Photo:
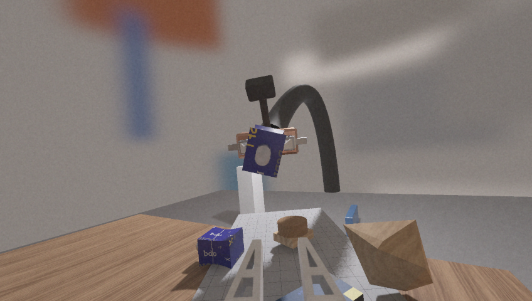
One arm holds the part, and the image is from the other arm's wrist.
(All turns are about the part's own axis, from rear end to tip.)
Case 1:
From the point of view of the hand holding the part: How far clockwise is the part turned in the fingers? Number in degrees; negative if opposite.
-18

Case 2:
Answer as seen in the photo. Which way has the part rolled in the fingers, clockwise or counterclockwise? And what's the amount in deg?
18 deg clockwise
